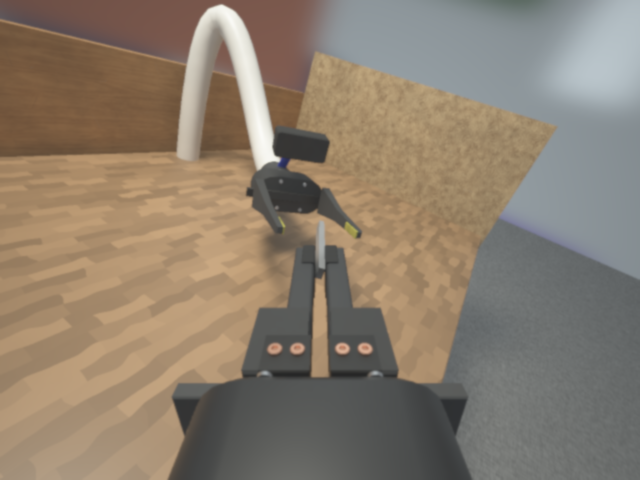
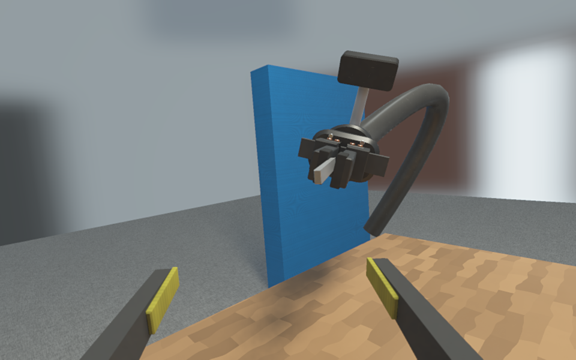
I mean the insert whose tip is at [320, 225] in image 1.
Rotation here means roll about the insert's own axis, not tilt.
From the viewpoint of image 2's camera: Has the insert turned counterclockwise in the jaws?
Yes
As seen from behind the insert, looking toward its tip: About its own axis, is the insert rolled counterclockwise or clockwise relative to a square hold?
Clockwise
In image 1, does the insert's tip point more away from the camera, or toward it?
Away
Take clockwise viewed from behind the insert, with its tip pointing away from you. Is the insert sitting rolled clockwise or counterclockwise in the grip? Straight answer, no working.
Clockwise
